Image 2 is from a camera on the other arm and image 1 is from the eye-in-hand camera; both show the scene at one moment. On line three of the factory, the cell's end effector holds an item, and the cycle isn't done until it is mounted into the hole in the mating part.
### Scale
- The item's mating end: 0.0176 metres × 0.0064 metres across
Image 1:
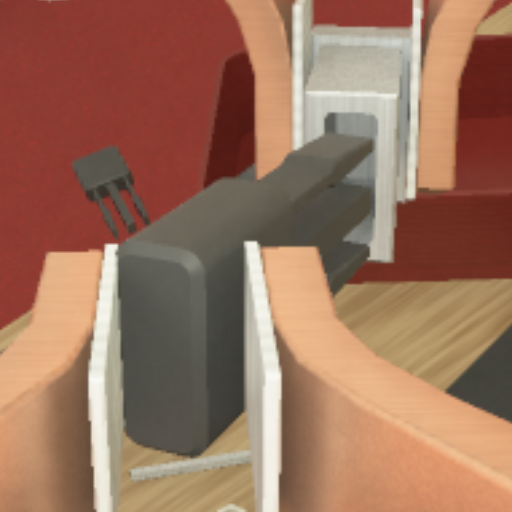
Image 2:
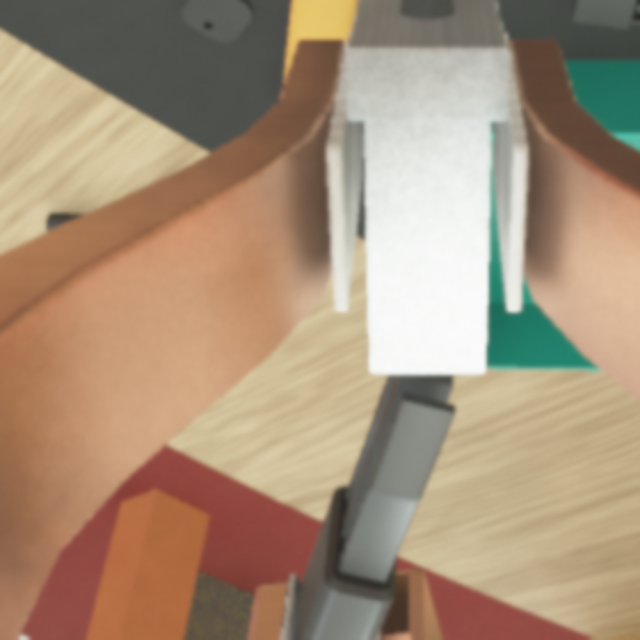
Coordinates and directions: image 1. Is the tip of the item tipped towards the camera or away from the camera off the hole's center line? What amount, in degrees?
Towards, 3 degrees
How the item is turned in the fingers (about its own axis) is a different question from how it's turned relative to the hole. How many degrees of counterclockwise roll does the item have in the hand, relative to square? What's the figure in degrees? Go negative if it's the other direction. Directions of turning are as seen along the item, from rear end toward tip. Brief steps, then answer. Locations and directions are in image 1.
Across its tip, its midline runs from [346, 254] to [349, 135]
Square in the fingers, that would run from [346, 254] to [349, 135]
So it's rolled about 0°
So: 0
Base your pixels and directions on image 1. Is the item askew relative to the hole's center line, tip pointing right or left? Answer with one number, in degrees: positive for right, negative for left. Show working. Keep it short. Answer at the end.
Tip at [348, 195]
50 mm back along its center line: [160, 353]
If it were straight, that would be at [317, 372]
The difference has a component of 159.8 px left
At about 10.89 px/mm, that's 159.8 / 10.89 = 14.7 mm
Its rear end leans asin(14.7 / 50) = 17° that way, so its tip points right
So: 17
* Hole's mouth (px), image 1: [349, 179]
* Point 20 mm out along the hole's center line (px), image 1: [340, 231]
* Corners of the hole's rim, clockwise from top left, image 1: [324, 111], [377, 113], [373, 244], [322, 242]
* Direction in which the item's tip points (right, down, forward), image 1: [0.46, -0.36, 0.81]
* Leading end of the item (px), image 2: [429, 368]
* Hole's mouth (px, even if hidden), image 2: [427, 320]
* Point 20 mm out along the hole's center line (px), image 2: [427, 454]
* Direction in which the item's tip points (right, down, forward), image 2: [0.30, -0.90, -0.32]
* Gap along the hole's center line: 6.9 mm
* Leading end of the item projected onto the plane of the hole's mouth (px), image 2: [429, 320]
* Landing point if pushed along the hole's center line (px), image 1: [351, 178]
